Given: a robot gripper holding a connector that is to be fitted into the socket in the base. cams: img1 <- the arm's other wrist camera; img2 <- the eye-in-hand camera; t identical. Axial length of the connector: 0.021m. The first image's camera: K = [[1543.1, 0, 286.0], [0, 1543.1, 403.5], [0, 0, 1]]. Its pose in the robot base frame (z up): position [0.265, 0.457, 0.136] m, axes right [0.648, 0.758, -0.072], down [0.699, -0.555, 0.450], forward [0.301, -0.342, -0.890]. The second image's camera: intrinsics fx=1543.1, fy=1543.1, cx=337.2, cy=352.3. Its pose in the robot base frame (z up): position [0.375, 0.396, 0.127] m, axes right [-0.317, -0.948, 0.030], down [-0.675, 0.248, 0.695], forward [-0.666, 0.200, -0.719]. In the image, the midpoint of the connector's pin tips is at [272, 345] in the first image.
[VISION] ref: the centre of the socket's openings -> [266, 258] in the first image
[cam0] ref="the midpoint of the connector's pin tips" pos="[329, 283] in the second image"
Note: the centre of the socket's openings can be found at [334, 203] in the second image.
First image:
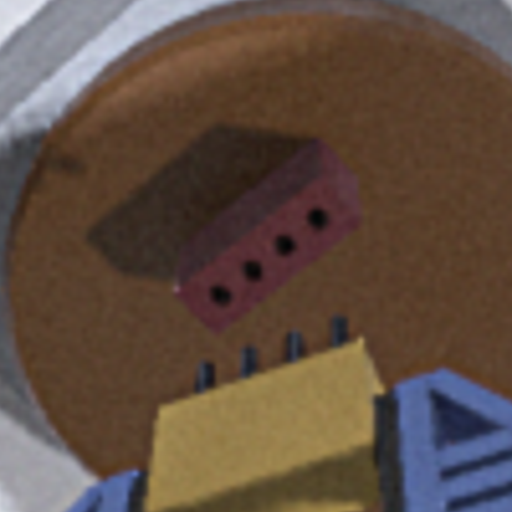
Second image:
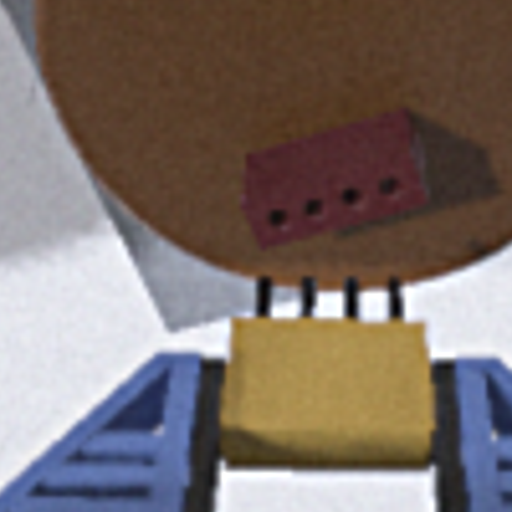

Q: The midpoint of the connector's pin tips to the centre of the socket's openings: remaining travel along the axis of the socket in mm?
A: 13.1 mm

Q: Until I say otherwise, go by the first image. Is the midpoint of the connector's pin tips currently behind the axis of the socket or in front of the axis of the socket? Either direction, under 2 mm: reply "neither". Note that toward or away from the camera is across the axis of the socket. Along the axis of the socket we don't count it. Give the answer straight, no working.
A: neither

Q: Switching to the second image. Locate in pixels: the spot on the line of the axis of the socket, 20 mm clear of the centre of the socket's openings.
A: [332, 341]

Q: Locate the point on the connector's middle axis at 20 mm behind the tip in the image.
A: [326, 446]

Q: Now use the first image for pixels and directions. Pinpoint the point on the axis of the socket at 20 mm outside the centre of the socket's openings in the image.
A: [263, 386]

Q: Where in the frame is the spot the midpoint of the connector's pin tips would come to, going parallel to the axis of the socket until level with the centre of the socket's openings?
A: [273, 265]

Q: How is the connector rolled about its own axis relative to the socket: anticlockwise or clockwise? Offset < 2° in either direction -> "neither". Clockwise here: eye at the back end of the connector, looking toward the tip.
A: clockwise

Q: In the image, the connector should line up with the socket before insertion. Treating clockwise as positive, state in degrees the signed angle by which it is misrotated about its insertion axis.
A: +20°

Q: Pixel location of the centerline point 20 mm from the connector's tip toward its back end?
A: [269, 502]

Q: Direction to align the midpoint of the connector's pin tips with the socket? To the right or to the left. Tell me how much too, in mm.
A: left, 0.5 mm

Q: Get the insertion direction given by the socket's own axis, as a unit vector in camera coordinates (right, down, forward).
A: [0.00, -0.52, 0.85]

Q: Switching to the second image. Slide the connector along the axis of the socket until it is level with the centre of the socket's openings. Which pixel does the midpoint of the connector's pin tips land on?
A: [331, 196]

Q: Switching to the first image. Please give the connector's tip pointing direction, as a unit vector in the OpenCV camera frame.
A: [0.00, -0.52, 0.85]

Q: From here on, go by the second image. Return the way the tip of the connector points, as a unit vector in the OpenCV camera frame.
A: [0.01, -0.62, 0.79]
